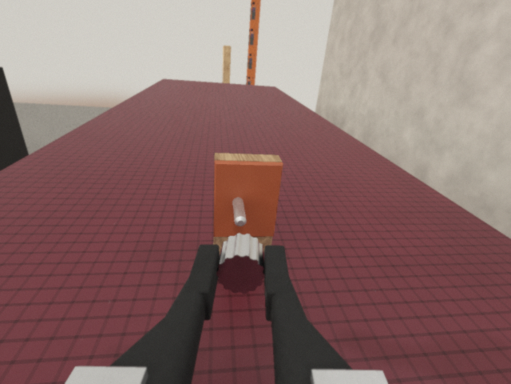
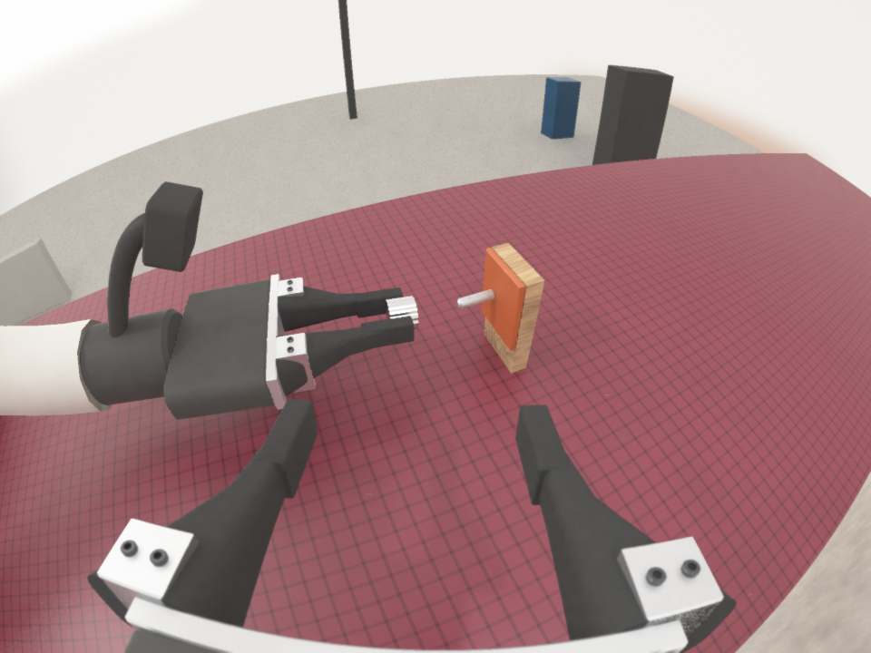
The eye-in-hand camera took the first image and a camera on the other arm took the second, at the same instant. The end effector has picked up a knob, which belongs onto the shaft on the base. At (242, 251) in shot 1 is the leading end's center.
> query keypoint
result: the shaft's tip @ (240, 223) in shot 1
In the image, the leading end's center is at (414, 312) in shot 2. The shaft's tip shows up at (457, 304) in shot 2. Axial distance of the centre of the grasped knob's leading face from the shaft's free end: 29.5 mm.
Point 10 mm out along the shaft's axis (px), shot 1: (242, 233)
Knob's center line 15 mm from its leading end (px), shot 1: (240, 272)
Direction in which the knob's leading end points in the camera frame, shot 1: [0.00, -0.39, 0.92]
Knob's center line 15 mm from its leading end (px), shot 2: (391, 316)
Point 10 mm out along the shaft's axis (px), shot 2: (443, 308)
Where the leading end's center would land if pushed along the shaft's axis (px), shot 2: (456, 299)
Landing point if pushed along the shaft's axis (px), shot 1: (238, 218)
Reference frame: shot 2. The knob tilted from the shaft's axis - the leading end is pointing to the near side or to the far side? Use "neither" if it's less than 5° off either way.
neither
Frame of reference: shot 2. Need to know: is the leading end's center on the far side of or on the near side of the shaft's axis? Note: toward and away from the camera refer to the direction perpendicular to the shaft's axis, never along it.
Near side
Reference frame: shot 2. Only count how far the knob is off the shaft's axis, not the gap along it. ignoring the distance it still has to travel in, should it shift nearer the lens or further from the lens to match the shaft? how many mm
further from the lens, 0.9 mm
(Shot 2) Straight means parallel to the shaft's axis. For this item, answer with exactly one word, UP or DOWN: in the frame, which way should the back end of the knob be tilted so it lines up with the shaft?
DOWN
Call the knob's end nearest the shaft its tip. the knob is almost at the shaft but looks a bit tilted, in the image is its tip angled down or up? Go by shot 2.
its tip is angled down.
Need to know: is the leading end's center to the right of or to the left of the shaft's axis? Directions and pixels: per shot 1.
Left
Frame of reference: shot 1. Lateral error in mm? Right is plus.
-1.0 mm
